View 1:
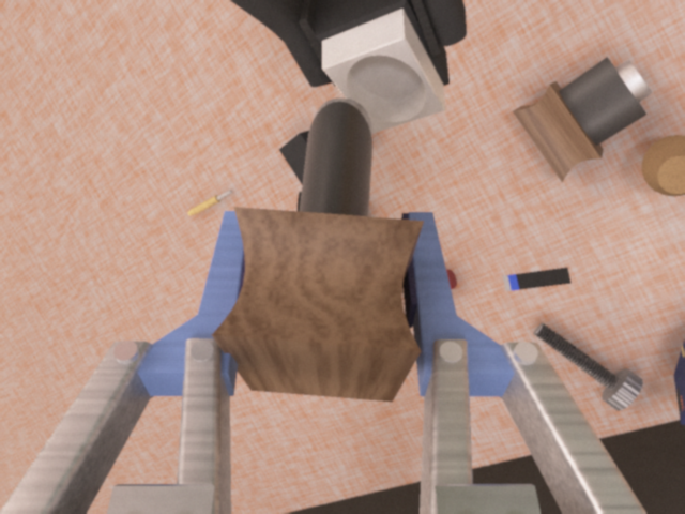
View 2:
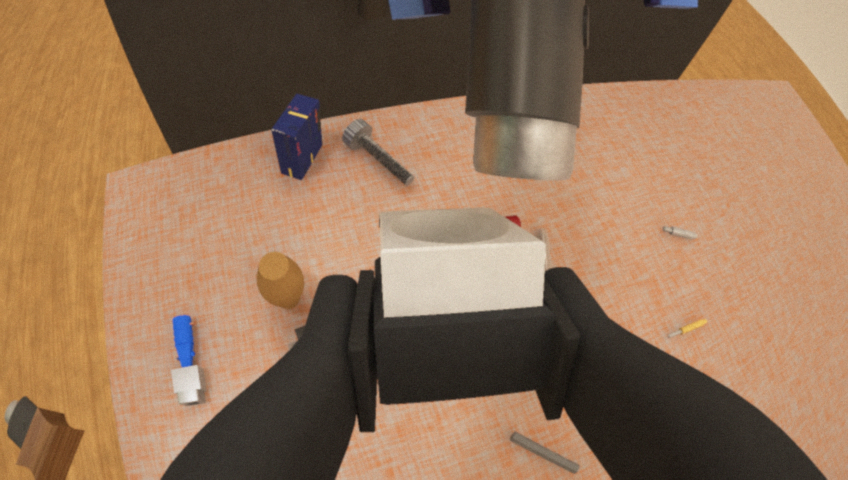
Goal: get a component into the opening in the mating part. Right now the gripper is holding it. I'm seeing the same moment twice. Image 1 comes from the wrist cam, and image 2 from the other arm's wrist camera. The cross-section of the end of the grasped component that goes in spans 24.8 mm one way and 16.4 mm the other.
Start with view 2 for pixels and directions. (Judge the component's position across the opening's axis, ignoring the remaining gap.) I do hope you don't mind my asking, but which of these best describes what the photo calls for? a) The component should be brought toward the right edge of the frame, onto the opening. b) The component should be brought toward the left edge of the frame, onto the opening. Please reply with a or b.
b
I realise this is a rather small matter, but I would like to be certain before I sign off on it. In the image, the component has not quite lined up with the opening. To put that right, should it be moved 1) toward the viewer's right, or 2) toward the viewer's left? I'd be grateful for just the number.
2
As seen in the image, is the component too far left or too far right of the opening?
Too far right
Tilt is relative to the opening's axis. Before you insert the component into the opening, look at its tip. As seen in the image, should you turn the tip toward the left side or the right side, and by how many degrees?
The right side, 5 degrees
